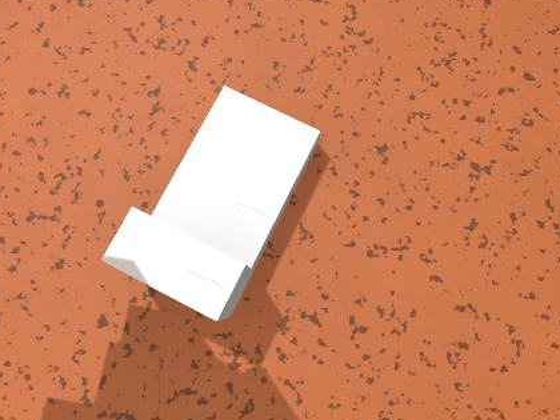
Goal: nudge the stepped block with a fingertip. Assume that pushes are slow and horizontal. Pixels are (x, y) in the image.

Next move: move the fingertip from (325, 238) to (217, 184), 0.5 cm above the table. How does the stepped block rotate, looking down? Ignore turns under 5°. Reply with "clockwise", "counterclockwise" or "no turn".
counterclockwise
